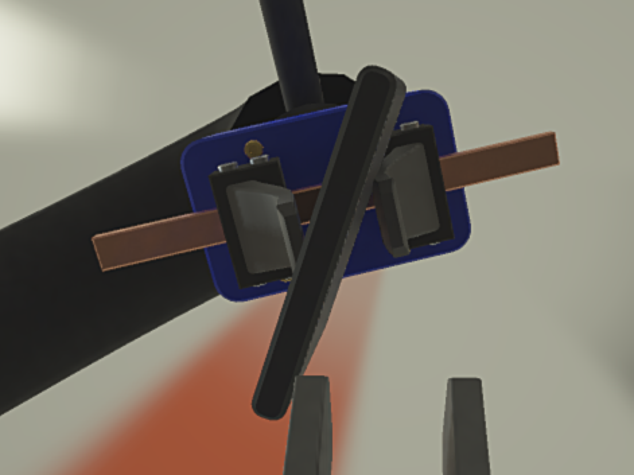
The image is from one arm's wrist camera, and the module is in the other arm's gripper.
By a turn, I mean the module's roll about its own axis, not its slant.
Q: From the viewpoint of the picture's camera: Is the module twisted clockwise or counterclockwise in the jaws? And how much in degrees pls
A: clockwise, 32 degrees

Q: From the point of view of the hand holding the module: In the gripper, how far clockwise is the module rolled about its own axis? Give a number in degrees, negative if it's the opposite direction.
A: -32

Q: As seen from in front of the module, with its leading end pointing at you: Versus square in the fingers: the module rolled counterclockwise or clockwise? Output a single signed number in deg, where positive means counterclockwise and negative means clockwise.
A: -32

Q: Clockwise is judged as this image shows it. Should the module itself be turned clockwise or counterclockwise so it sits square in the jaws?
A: counterclockwise

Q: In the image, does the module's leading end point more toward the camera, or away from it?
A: toward
